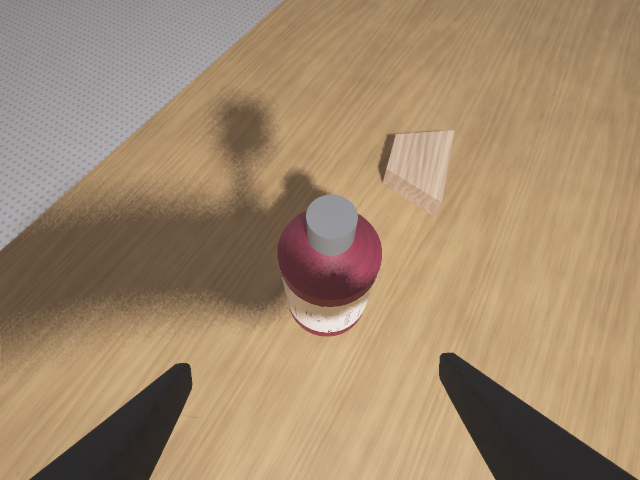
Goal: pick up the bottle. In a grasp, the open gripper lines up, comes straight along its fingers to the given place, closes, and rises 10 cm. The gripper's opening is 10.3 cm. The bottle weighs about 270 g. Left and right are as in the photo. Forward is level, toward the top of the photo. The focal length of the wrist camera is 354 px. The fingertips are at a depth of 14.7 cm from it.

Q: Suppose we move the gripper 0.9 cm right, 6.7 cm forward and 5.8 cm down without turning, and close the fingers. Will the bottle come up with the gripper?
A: Yes

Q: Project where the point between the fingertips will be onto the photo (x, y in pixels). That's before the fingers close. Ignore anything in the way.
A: (331, 274)
